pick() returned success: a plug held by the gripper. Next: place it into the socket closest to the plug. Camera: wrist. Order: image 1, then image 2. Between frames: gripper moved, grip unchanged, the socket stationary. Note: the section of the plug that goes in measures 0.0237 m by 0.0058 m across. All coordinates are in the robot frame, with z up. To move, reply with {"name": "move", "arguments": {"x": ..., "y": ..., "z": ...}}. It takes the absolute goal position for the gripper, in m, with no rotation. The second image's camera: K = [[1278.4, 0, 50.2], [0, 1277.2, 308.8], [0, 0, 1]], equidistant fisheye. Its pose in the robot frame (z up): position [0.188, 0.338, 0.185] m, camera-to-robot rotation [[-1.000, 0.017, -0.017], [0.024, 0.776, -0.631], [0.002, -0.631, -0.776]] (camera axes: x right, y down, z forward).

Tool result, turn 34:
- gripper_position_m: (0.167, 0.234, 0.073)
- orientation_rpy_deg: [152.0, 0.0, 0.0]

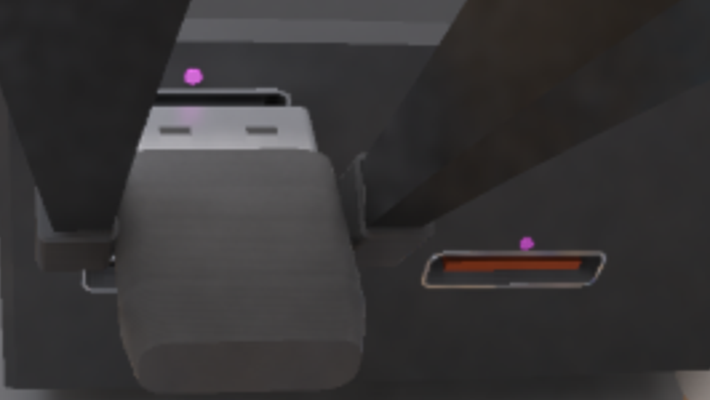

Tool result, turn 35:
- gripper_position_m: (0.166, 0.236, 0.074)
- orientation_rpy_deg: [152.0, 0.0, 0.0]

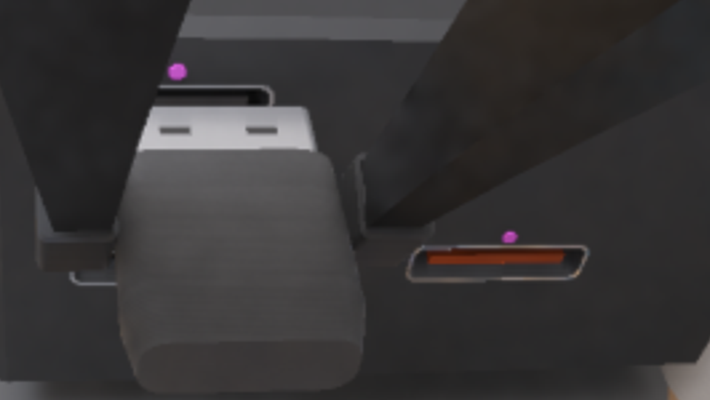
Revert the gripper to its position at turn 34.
{"name": "move", "arguments": {"x": 0.167, "y": 0.234, "z": 0.073}}

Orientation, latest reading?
[152.0, 0.0, 0.0]

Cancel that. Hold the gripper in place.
{"name": "move", "arguments": {"x": 0.166, "y": 0.236, "z": 0.074}}
